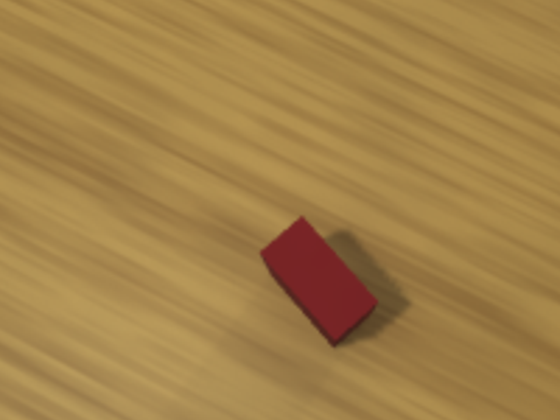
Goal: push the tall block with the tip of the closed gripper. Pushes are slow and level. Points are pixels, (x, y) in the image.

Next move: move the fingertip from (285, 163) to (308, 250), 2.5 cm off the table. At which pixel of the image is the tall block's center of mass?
(319, 287)

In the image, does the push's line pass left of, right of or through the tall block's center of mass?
Through it

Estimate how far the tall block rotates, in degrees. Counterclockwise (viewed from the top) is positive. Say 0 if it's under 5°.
0
